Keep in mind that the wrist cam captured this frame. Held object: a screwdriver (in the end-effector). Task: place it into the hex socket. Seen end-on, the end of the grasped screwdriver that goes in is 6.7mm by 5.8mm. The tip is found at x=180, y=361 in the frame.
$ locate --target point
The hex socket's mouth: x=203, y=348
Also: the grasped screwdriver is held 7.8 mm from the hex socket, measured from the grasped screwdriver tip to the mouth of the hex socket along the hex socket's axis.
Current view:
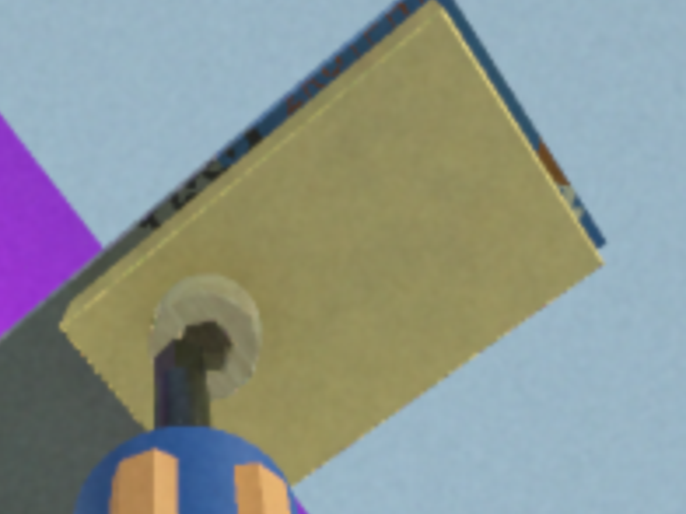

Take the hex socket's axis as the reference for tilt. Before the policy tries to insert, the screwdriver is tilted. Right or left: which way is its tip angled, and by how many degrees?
Left, 5 degrees

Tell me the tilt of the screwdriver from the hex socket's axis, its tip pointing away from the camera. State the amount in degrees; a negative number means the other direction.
-4

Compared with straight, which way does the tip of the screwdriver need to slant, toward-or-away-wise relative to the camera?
Away from the camera

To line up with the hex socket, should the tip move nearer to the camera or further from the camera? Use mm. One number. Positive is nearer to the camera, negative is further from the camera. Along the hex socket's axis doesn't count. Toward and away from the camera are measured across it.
-0.2

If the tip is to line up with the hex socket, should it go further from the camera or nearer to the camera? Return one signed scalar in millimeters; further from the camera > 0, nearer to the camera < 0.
0.2

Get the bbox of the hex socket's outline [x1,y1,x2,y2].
[176, 322, 230, 374]

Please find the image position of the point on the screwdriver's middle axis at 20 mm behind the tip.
x=182, y=429

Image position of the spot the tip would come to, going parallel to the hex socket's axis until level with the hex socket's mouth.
x=183, y=343
